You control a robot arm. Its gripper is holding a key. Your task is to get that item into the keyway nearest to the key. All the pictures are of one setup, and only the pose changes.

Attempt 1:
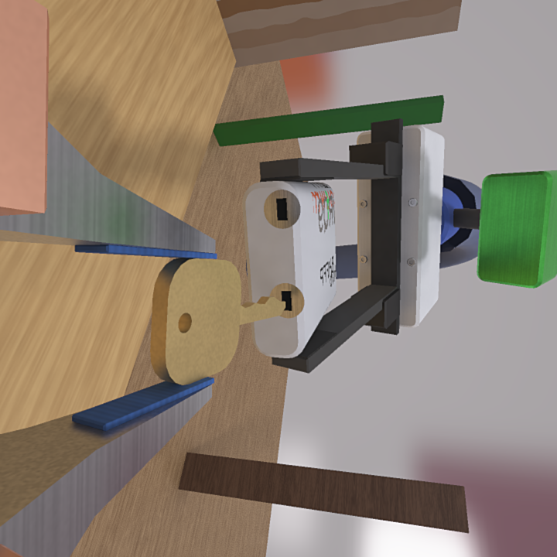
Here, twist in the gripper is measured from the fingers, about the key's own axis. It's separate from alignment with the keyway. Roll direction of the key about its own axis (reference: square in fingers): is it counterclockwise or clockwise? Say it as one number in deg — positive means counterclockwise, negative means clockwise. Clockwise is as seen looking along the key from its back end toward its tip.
-2

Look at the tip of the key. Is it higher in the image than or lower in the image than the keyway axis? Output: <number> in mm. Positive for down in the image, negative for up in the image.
-1

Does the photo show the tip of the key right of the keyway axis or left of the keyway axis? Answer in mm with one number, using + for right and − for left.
1

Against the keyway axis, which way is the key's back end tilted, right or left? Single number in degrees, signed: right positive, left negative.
-9
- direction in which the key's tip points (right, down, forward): [0.43, -0.01, 0.90]

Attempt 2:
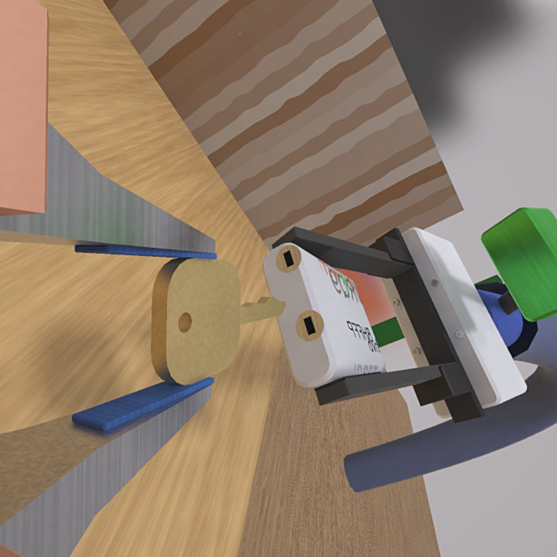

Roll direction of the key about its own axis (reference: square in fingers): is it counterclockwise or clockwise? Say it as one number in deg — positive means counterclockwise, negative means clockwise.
0

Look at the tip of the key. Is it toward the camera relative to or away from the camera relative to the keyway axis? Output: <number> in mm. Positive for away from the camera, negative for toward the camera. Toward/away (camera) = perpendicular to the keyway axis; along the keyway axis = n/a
-4

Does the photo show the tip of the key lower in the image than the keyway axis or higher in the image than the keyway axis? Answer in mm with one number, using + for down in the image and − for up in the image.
-4

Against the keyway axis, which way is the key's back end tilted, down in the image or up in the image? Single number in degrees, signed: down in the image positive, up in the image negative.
12
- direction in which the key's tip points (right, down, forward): [0.43, -0.01, 0.90]

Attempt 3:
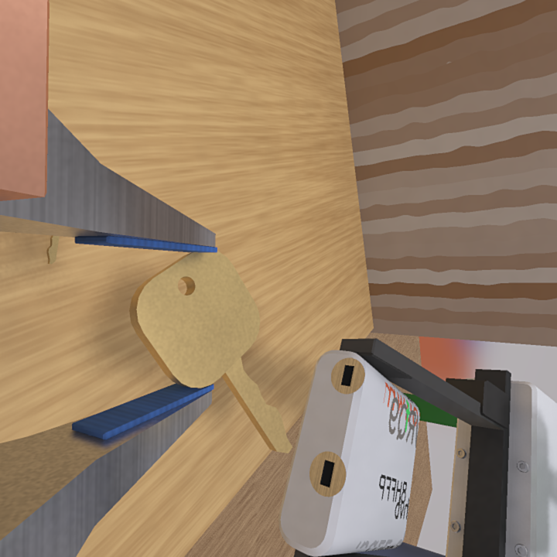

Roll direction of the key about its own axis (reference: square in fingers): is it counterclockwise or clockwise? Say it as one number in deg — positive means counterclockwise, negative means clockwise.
18

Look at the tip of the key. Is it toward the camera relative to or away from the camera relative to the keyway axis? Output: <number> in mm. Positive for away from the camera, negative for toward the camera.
-2

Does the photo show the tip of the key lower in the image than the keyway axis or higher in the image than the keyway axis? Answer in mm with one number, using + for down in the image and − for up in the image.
-3

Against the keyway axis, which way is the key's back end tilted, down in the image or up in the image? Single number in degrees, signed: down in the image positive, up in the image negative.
-31
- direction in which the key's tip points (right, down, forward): [0.46, 0.84, 0.27]

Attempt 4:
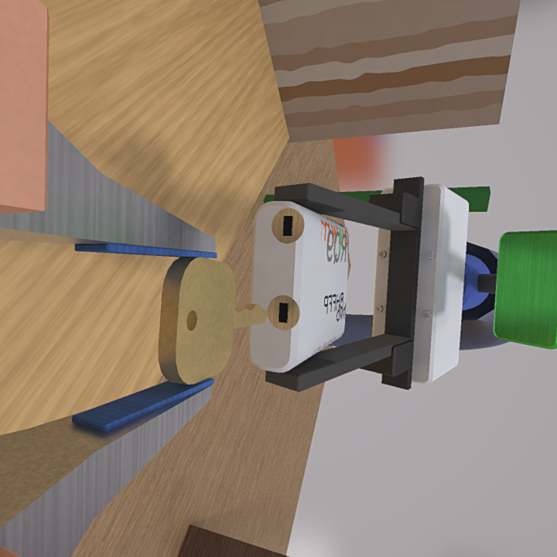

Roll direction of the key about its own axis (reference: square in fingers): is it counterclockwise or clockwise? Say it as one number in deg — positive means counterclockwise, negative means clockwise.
0

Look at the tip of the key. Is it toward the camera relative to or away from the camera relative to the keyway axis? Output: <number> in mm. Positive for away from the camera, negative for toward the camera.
1

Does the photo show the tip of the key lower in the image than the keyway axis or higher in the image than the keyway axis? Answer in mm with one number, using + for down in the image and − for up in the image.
-2

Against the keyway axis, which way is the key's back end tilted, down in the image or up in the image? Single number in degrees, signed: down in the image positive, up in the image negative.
-3
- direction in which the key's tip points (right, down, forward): [0.28, 0.06, 0.96]

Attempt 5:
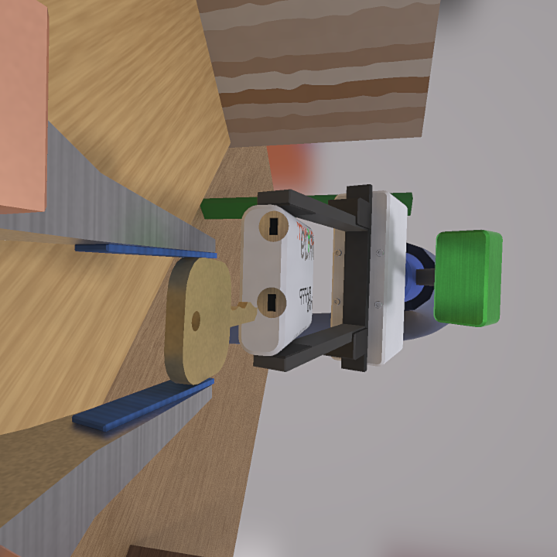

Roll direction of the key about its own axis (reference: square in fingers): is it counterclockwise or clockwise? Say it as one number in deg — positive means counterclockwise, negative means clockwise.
0

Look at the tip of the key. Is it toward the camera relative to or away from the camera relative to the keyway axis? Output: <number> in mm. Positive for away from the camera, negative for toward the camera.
-1

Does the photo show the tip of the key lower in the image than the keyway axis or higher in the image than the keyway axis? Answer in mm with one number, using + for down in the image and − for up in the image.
1

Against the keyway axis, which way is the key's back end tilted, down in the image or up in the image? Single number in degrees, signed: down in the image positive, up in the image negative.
-2
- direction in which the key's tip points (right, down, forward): [0.20, 0.05, 0.98]

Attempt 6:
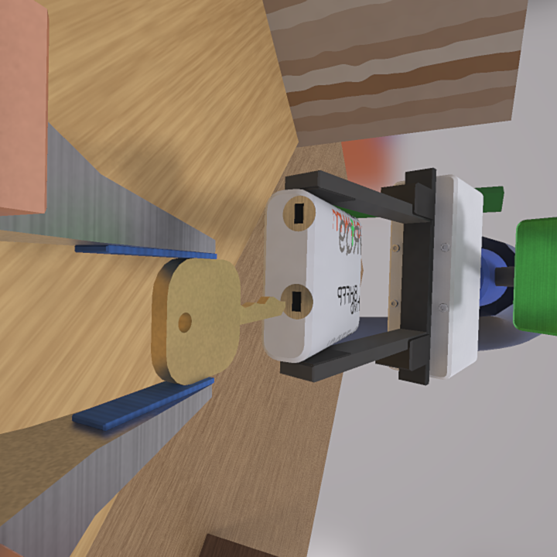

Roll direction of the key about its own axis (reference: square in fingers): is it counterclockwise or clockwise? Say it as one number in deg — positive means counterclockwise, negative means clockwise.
0

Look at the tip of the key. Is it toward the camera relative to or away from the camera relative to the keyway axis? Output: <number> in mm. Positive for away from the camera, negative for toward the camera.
0

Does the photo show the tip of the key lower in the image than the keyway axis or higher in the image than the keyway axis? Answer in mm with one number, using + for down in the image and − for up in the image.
0

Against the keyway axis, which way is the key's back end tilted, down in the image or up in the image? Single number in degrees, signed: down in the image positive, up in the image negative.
0
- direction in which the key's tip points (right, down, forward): [0.43, -0.01, 0.90]

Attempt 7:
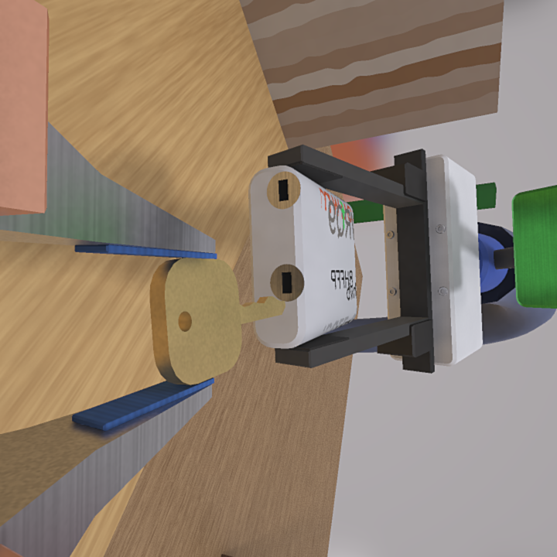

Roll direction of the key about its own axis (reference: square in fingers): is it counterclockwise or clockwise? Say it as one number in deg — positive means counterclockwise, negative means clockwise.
7

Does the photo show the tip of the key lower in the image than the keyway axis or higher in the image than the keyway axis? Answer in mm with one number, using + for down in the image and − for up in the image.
7

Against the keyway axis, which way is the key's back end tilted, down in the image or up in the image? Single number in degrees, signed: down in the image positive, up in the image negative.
0
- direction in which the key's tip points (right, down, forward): [0.43, -0.01, 0.90]

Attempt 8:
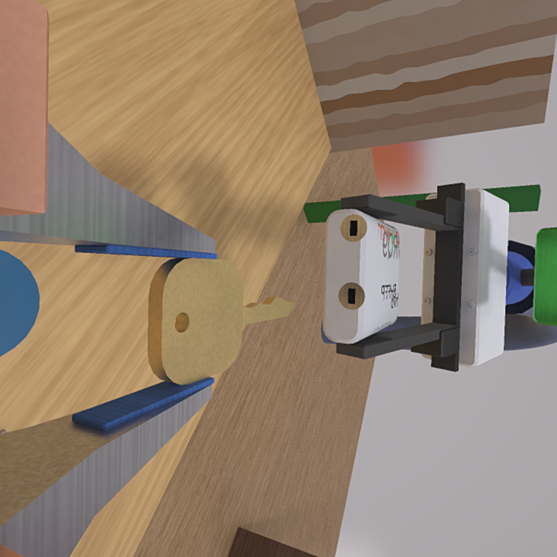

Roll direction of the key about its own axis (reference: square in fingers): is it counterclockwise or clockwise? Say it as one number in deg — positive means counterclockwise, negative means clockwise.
0

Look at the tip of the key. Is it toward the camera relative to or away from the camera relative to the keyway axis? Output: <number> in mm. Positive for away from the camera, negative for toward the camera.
0

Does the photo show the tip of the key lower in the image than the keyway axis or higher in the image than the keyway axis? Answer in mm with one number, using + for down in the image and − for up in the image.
0

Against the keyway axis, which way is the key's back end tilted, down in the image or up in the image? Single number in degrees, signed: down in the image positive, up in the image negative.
0
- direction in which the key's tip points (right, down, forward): [0.49, 0.00, 0.87]
